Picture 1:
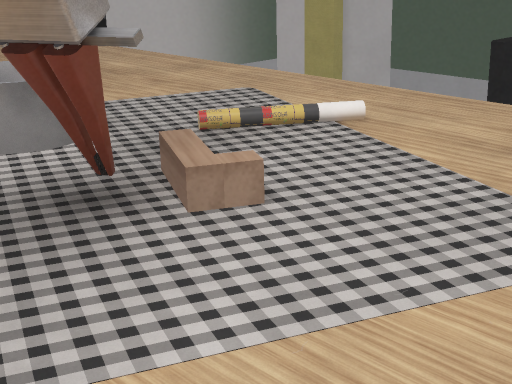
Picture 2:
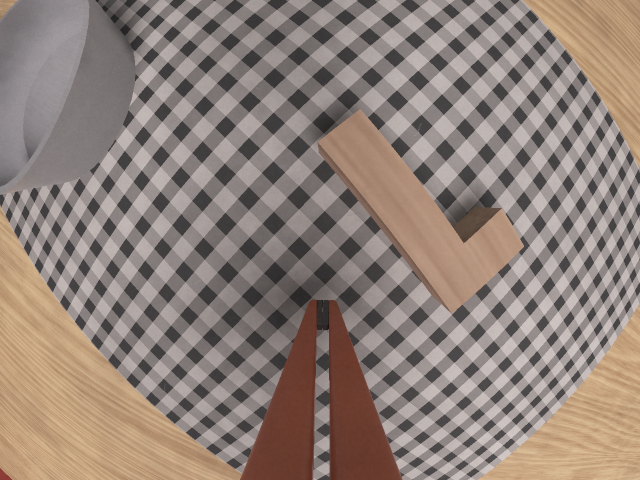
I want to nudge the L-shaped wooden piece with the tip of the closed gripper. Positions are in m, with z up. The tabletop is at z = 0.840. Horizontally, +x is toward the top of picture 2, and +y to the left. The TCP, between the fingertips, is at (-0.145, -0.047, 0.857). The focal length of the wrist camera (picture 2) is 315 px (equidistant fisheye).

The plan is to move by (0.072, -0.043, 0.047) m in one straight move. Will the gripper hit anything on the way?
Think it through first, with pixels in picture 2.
Path of the gripper's tip: (323, 302) to (469, 107)
Height above the table: 0.017 m to 0.064 m
Nothing is in the way.
Answer: No

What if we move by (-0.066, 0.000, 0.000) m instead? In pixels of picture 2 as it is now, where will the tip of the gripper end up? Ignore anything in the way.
(322, 421)

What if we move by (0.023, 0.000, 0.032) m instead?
(322, 266)
